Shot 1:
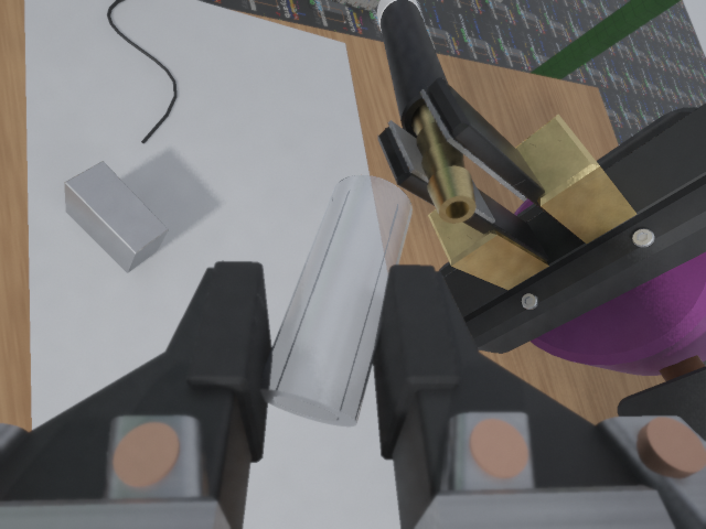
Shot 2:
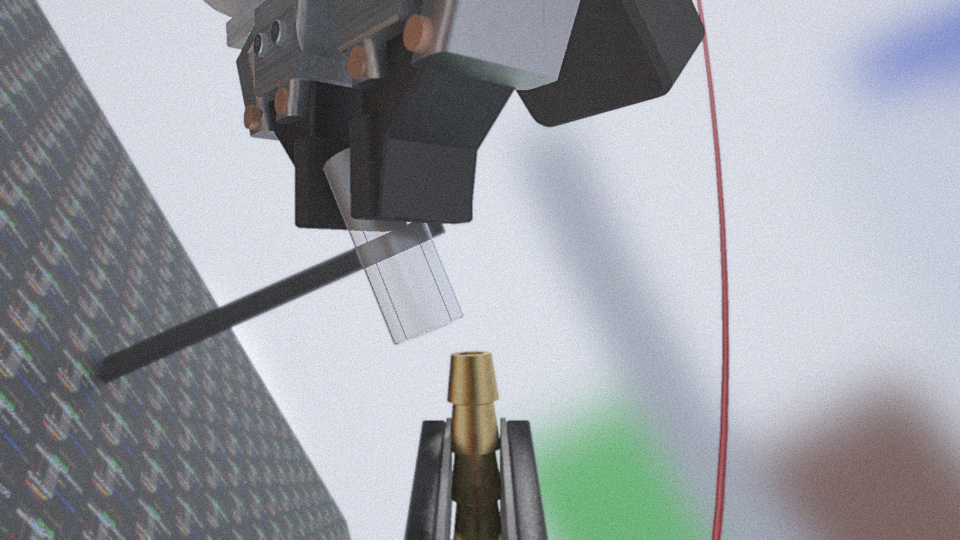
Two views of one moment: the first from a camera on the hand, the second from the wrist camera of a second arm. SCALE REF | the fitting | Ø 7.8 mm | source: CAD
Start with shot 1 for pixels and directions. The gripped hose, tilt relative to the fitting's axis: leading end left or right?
Right
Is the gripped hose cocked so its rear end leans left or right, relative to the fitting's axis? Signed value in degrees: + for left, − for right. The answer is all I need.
20
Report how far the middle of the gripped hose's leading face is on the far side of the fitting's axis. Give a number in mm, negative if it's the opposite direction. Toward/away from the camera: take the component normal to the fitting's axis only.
-7.6
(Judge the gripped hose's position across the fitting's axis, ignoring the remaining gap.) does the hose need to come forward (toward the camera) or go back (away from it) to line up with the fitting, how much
back, 7.6 mm
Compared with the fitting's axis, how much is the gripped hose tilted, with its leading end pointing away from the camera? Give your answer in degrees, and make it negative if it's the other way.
-6
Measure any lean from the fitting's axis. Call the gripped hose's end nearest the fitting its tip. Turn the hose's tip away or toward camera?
away
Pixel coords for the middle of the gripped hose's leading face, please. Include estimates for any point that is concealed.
(372, 202)
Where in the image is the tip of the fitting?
(457, 210)
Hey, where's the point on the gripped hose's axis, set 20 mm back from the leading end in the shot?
(334, 318)
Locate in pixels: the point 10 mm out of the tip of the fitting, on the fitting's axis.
(470, 254)
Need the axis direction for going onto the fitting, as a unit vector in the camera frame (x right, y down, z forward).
[-0.04, -0.75, 0.66]
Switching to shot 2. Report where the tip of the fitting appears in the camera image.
(471, 353)
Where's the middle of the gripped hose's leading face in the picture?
(429, 331)
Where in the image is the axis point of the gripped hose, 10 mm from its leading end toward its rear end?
(407, 275)
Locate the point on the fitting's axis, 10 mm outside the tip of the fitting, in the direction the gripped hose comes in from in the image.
(468, 285)
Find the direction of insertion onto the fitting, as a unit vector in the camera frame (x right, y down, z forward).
[0.04, 1.00, 0.00]
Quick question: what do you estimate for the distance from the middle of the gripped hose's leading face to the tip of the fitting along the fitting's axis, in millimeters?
2.3
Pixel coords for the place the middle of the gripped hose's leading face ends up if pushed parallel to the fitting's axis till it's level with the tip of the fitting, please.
(430, 345)
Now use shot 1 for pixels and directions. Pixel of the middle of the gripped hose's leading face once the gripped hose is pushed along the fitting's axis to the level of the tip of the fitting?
(371, 193)
